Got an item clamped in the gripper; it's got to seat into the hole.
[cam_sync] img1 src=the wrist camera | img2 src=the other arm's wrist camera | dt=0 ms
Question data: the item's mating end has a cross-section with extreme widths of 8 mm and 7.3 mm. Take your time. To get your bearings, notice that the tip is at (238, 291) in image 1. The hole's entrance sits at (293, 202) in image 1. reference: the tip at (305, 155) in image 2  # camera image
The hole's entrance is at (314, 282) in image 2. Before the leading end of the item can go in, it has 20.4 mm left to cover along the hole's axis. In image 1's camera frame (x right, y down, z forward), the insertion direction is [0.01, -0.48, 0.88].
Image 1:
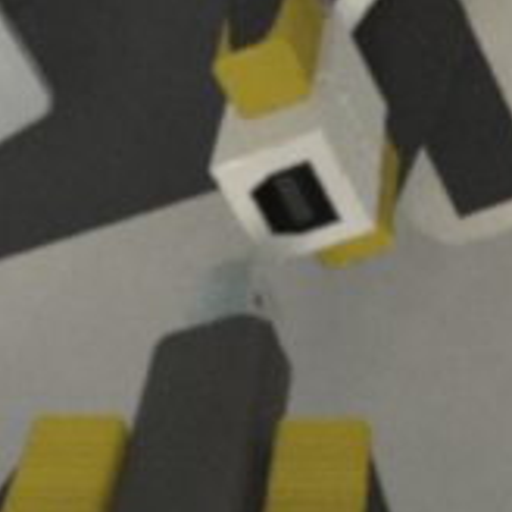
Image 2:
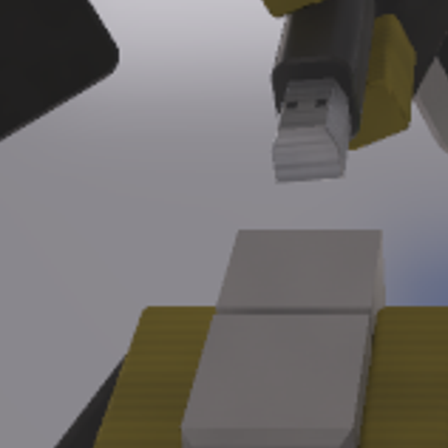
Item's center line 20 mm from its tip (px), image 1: (212, 412)
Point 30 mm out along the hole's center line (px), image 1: (265, 366)
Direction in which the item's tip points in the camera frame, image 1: [0.01, -0.45, 0.89]
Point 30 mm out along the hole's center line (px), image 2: (345, 131)
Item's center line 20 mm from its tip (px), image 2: (321, 73)
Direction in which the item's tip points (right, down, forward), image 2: [0.03, 0.42, -0.91]
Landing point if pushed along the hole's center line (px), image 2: (280, 262)
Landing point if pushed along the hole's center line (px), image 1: (259, 186)
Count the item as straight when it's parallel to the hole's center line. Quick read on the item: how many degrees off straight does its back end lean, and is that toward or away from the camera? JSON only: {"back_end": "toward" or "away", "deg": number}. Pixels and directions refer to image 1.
{"back_end": "toward", "deg": 2}
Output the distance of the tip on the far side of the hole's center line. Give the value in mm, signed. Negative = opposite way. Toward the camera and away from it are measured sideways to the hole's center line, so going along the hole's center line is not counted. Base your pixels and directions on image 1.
-1.3
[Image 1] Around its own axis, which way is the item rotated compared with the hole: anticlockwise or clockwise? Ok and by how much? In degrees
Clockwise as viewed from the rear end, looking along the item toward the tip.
4° clockwise
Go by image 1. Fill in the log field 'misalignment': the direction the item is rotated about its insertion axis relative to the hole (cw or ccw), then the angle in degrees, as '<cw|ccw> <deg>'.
cw 4
